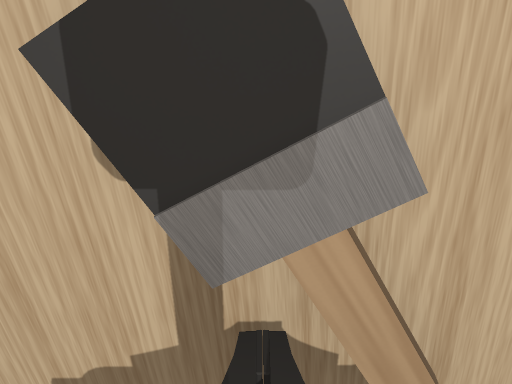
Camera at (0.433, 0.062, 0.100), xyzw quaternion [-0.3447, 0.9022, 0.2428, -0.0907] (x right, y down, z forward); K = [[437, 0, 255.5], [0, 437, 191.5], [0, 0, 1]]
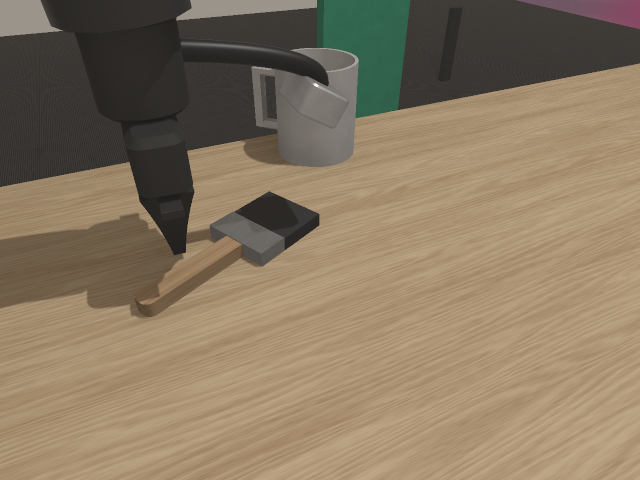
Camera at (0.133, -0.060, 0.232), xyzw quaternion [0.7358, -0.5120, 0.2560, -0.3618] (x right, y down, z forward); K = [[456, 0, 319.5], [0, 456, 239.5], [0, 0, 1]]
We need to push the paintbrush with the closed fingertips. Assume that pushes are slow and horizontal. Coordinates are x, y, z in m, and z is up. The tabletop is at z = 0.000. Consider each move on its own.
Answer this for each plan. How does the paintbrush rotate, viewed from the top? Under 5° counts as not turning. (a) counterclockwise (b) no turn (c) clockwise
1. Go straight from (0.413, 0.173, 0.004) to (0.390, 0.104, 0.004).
b
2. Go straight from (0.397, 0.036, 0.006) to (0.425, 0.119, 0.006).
a
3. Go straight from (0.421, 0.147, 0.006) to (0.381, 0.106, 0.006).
a
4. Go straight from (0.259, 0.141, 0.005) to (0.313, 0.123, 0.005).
b
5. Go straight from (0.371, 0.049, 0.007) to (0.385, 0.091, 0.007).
b
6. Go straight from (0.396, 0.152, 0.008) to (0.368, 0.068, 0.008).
a
